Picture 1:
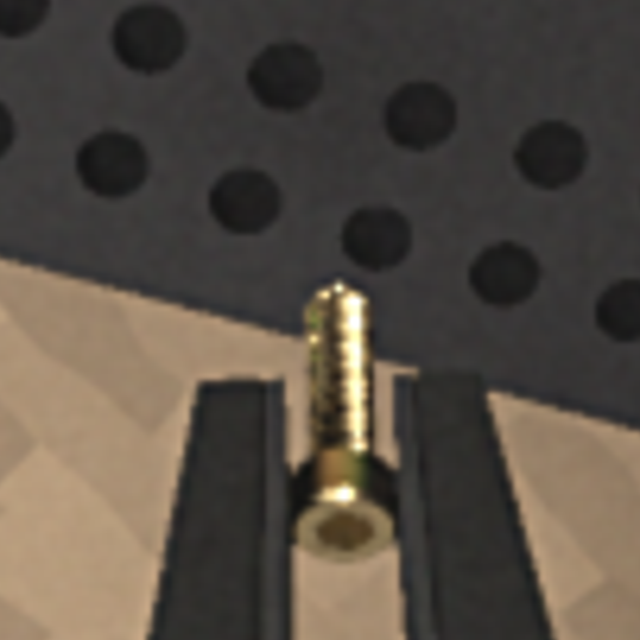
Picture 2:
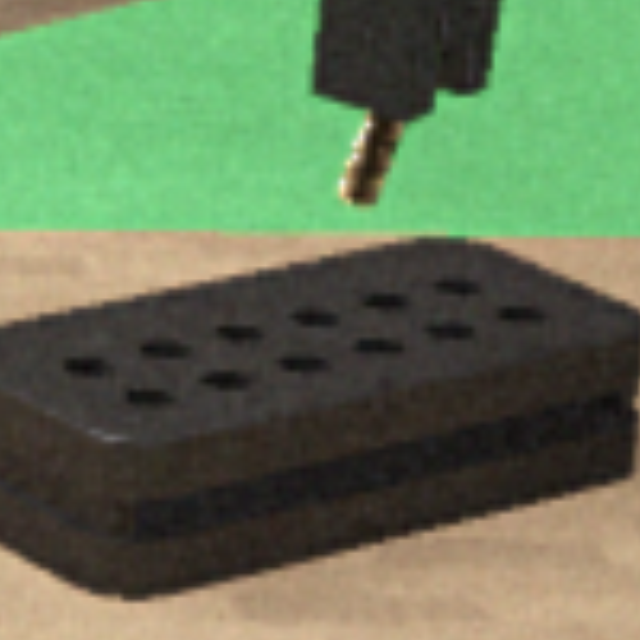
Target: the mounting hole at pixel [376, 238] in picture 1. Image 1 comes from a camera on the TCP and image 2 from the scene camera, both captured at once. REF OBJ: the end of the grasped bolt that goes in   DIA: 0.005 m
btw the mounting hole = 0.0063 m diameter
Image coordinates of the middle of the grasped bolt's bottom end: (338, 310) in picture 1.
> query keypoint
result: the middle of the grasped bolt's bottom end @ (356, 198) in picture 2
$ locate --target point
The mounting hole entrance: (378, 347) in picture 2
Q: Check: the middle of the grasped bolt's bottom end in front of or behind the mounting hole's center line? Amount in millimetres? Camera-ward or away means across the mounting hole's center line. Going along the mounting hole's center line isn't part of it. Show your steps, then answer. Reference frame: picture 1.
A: Picture 1: tip at (338, 310), mounting hole at (376, 238)
Picture 2: tip at (356, 198), mounting hole at (378, 347)
Let g be the gap along the axis, d the offset away from picture 1's camera, and s the offset to the right in picture 1
s ≈ -3.5 mm
In picture 1 it looks 5.3 mm out along the axis: 0.41 g + 0.91 d + 0.02 s = 5.3
In picture 2 it looks 17.4 mm out along the axis: 0.94 g - 0.15 d + 0.3 s = 17.4
Solving: g = 19.2 mm, d = -2.7 mm
Answer: 2.7 mm in front
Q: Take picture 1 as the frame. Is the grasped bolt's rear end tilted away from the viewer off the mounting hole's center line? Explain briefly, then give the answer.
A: If it were straight, the grasped bolt would be seen about 26° from end-on
It's seen about 43° from end-on
Its rear end leans 43 - 26 = 17° away from the viewer, so its tip points toward the viewer
Answer: yes
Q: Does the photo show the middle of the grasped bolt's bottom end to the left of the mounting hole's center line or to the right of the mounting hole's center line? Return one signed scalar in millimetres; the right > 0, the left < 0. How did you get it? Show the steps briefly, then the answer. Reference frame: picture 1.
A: Tip at (338, 310), mounting hole at (376, 238)
Gap along the axis ≈ 19.2 mm
Pushed straight in, it lands at (334, 211)
Its miss has a component of 40.7 px to the left
Scale that way ≈ 11.68 px/mm
Offset = 40.7 / 11.68 = 3.5 mm
Answer: -3.5
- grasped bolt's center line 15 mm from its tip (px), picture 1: (342, 454)
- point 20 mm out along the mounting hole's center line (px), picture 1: (386, 344)
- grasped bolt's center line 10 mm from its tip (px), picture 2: (384, 126)
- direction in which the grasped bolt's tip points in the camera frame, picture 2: [-0.30, 0.84, 0.45]
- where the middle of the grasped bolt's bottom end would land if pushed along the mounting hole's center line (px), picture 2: (344, 350)
